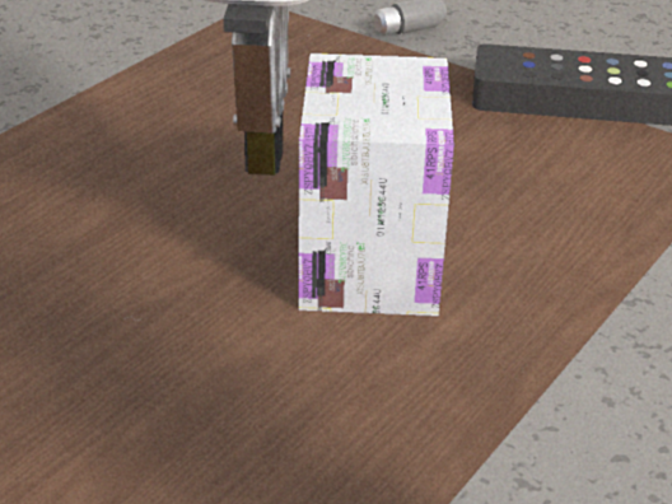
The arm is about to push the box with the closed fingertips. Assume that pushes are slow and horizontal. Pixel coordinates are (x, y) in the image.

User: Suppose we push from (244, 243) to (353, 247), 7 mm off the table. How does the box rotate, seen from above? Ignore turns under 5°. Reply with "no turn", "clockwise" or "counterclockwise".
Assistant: no turn
